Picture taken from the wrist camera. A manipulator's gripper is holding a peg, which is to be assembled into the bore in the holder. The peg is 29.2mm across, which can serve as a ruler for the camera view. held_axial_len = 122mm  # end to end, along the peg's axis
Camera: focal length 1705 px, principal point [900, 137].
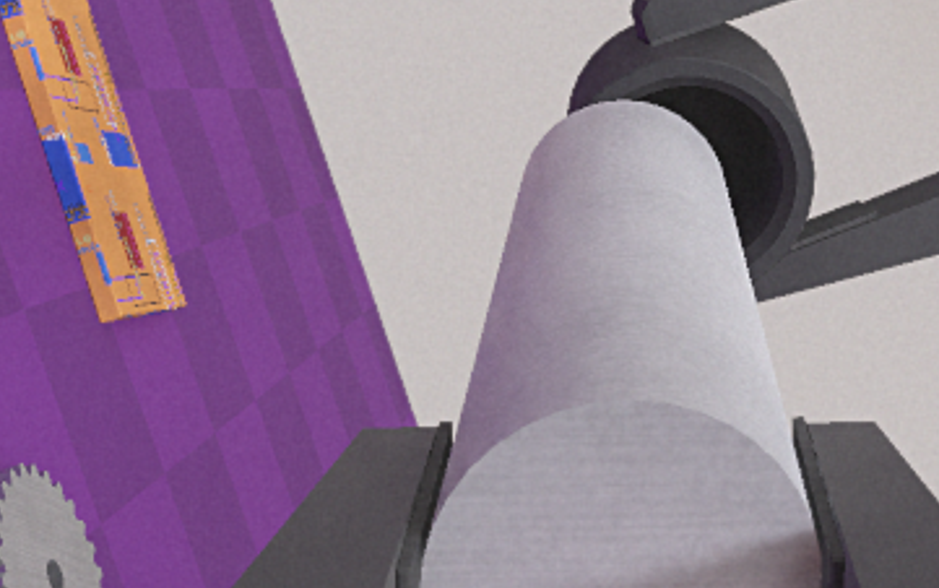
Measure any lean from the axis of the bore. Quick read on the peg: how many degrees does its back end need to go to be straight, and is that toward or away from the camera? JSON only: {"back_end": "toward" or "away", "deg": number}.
{"back_end": "away", "deg": 4.1}
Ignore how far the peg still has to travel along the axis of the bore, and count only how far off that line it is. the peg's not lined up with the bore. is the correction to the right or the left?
to the right
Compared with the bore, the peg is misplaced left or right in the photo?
Left
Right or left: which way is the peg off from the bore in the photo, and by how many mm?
Left, 10 mm
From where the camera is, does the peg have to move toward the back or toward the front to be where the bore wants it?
back
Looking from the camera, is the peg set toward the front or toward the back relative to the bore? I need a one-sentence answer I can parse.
It is set toward the front.
